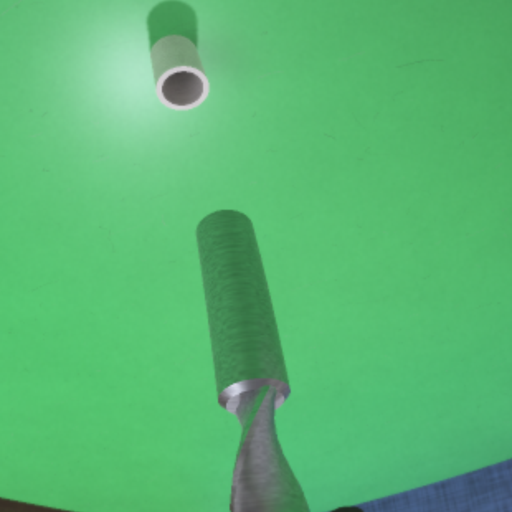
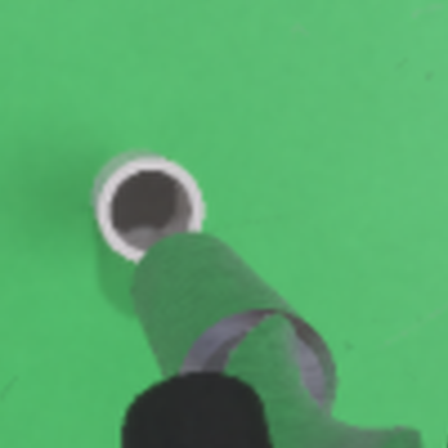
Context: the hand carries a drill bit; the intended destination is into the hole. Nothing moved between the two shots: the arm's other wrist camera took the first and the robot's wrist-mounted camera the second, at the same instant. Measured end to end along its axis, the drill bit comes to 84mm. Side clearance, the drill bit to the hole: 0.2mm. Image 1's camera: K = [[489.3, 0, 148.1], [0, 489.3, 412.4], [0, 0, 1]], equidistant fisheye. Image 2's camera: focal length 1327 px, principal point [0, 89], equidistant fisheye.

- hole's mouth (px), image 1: [182, 88]
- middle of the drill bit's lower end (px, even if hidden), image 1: [223, 227]
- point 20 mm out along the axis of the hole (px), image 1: [191, 125]
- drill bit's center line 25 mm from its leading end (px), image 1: [243, 332]
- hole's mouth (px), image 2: [151, 210]
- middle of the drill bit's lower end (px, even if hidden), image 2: [187, 287]
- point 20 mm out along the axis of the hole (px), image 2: [163, 226]
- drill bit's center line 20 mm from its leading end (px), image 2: [220, 334]
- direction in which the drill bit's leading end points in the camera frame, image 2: [0.01, -0.04, 1.00]
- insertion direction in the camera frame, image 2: [0.03, 0.00, 1.00]
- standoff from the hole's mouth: 59 mm
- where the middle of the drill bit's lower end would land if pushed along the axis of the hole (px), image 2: [142, 223]
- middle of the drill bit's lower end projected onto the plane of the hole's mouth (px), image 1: [187, 83]

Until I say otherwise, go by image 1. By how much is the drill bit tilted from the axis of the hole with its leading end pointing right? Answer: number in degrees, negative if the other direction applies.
1

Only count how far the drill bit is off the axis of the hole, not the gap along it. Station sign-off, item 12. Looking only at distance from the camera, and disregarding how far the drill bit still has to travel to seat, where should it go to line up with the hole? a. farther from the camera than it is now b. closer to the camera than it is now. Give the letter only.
a

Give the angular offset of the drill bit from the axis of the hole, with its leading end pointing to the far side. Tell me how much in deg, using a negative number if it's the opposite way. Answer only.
2

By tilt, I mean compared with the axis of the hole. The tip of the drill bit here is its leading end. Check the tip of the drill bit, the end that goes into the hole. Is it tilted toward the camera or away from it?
Away from it

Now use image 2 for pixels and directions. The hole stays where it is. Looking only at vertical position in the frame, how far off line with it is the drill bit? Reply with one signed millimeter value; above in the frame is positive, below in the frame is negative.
-2 mm

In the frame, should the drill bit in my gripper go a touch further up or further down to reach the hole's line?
up
